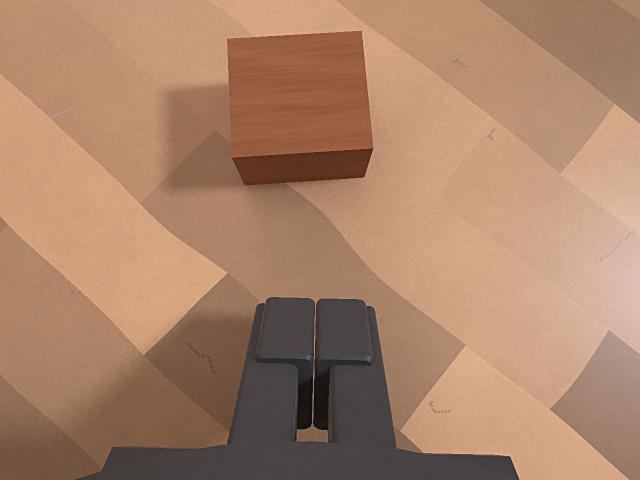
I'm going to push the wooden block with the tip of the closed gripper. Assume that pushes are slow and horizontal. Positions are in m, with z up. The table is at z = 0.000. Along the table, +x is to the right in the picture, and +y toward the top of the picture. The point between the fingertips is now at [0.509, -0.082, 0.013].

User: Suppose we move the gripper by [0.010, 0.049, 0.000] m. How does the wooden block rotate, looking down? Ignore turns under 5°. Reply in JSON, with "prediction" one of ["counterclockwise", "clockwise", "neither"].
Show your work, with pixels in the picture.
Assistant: The push goes from [314, 332] to [363, 87].
In the picture, it goes mostly up.
The center of mass is at [299, 112]. Projected to the push's height, it's at [299, 102].
The push's line passes right of the center of mass.
Pushing up, right of the center of mass, turns it counterclockwise.
Answer: {"prediction": "counterclockwise"}
